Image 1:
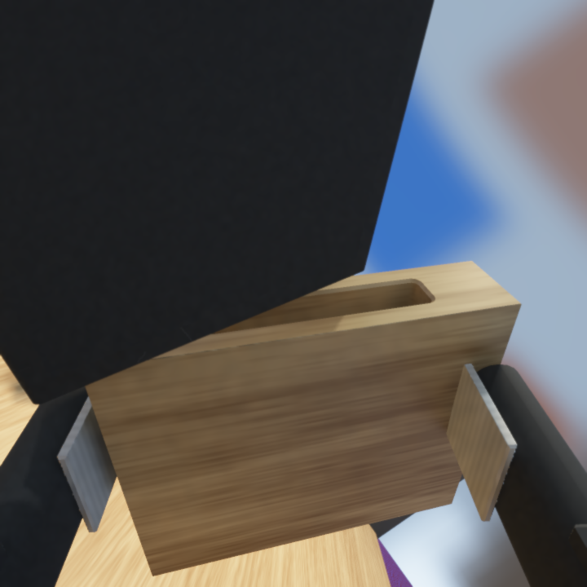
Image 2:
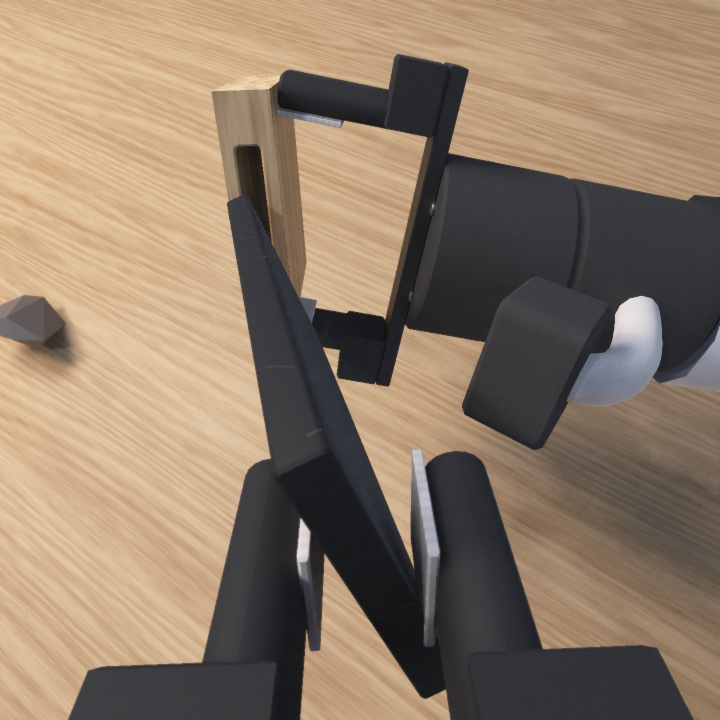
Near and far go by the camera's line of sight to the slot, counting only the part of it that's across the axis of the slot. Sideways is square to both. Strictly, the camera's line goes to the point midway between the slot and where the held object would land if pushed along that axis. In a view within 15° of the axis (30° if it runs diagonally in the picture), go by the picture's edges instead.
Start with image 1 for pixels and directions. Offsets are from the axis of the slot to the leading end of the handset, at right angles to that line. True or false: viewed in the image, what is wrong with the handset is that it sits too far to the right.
False

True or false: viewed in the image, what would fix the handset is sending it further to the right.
True

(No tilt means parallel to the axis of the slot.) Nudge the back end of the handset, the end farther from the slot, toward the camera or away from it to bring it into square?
Away from it

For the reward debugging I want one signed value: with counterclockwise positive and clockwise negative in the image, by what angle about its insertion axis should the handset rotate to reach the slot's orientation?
-19.2°

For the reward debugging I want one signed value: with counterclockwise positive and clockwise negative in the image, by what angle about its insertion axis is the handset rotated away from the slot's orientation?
19.2°

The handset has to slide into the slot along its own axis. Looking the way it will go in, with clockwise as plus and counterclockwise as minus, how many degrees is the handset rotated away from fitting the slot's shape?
-19.2°

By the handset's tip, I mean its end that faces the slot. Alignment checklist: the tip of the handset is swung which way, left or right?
left

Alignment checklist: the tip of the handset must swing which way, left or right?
right

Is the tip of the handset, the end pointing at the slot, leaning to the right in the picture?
No

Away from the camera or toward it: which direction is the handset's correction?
Away from the camera.

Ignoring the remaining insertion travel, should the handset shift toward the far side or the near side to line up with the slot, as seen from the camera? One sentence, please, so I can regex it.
It should shift toward the far side.

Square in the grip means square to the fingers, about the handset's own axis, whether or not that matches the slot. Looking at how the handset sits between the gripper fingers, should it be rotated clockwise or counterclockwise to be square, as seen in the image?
Clockwise

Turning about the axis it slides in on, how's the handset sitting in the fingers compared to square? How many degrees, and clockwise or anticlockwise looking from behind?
19.3 degrees anticlockwise

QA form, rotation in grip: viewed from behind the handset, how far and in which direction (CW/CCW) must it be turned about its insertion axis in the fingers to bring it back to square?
19.3° CW
